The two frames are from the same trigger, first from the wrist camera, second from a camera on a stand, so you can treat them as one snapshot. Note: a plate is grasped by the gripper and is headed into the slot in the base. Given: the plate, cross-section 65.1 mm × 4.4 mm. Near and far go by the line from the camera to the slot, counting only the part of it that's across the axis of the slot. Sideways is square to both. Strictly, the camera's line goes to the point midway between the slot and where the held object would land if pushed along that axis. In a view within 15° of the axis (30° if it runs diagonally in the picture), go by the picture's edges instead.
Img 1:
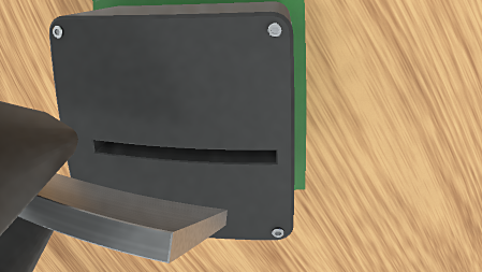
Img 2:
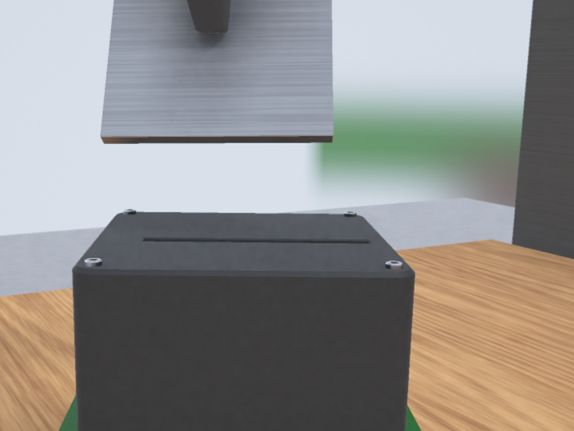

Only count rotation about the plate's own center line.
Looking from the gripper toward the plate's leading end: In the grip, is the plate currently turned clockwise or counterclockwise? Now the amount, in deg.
23.2° counterclockwise
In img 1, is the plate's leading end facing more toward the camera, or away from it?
away
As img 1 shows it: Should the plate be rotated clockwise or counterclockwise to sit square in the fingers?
clockwise
